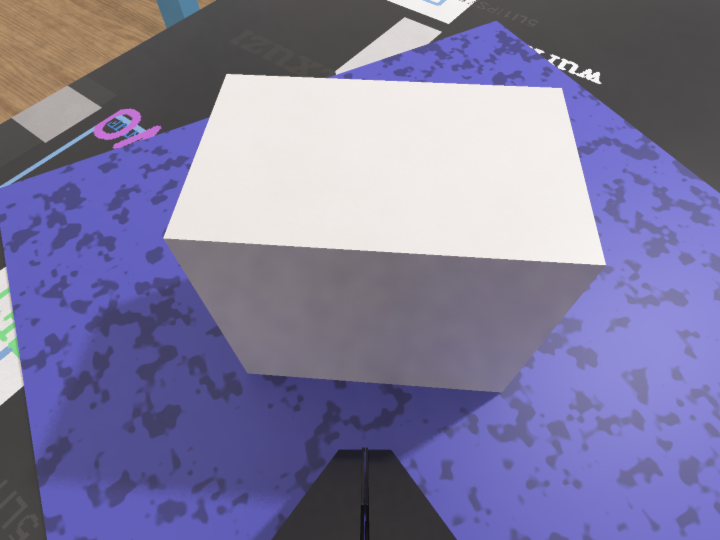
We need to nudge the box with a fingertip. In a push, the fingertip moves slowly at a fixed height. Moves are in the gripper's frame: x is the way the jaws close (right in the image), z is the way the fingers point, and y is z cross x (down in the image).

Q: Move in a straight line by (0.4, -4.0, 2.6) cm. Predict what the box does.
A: It slides along with almost no turn.

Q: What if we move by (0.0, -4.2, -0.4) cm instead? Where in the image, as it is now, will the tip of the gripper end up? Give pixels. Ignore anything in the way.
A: (365, 310)

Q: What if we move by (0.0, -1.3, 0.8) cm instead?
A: (365, 404)
